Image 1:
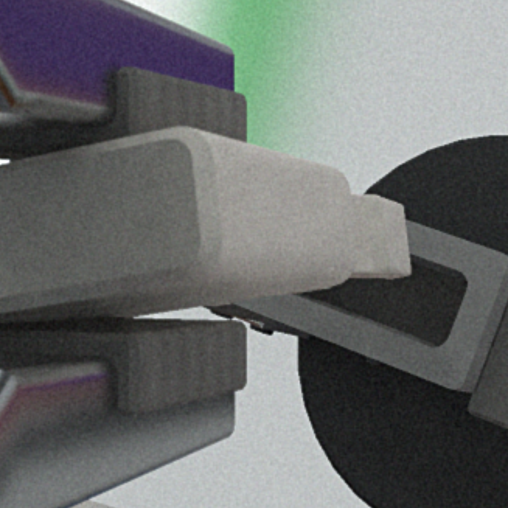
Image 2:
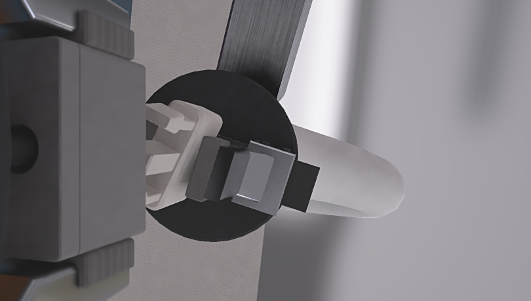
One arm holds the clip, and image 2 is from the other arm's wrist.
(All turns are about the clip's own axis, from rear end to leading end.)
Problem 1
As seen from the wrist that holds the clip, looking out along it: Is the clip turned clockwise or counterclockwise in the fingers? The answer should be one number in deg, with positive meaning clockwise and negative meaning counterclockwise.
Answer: -9
